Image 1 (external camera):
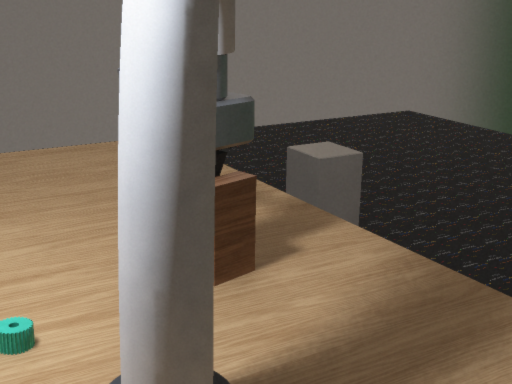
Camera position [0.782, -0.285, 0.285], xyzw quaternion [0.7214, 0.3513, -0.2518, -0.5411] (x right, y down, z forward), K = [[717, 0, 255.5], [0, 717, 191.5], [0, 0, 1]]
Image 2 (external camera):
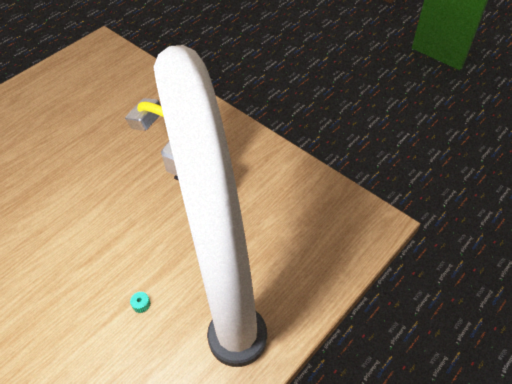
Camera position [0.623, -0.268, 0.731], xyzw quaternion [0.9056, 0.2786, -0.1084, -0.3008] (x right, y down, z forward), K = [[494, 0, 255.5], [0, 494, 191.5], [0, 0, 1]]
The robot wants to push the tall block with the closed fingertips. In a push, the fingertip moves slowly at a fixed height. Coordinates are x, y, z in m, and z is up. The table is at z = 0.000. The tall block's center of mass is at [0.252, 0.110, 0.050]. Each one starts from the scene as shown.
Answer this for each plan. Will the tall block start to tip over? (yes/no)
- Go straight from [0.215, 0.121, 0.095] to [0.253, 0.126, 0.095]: yes
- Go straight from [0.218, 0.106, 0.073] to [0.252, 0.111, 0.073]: yes
